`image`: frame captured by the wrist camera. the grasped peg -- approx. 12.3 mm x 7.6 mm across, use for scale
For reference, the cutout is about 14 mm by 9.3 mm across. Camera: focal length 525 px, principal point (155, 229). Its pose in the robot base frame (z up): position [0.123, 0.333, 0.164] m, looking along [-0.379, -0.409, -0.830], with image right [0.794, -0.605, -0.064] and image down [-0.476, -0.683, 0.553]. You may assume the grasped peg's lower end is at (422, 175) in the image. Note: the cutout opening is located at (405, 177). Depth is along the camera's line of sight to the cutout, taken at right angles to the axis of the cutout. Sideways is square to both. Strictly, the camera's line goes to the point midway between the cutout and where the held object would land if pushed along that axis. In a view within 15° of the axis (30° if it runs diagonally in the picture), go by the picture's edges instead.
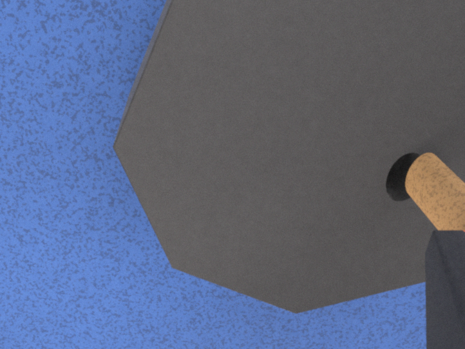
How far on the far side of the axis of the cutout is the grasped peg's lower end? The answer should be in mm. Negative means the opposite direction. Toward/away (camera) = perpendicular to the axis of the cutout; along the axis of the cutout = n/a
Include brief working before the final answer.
Tip at (422, 175), cutout at (405, 177)
Gap along the axis ≈ 3.6 mm
Pushed straight in, it lands at (416, 168)
Its miss has a component of 1.5 px to the near side
Scale that way ≈ 3.3 px/mm
Offset = 1.5 / 3.3 = 0.5 mm
So: -0.5
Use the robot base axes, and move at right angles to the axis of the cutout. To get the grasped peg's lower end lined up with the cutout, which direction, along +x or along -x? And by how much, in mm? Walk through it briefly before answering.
Move right ≈ -3.3 mm, along [1.00, 0.09, 0.00]
Move to the far side ≈ 0.4 mm, along [0.09, -1.00, 0.00]
x: -3.3 × 1.0 + 0.4 × 0.09 = -3.3 mm
So: -x, 3.3 mm
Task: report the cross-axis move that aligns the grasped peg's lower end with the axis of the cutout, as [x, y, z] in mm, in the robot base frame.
[-3.3, -0.8, 0.0]
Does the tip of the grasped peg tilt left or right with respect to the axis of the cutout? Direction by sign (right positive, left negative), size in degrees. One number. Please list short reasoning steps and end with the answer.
Tip at (422, 175)
20 mm back along its center line: (461, 218)
If it were straight, that would be at (455, 218)
The difference has a component of 5.6 px right
At about 5.19 px/mm, that's 5.6 / 5.19 = 1.1 mm
Its back end leans asin(1.1 / 20) = 3° that way, so its tip points left
So: -3
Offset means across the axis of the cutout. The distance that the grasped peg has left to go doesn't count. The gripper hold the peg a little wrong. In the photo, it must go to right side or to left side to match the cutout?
Left side
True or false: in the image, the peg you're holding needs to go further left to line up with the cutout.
True
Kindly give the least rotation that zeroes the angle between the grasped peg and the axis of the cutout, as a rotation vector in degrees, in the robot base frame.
[-2, -3, 0]
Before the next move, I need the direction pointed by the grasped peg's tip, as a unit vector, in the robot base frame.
[-0.06, 0.03, -1.00]
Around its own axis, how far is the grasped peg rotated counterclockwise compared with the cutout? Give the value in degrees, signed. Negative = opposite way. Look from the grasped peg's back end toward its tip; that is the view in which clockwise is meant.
0
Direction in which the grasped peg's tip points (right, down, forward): [0.00, -0.55, 0.84]
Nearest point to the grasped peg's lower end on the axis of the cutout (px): (410, 184)
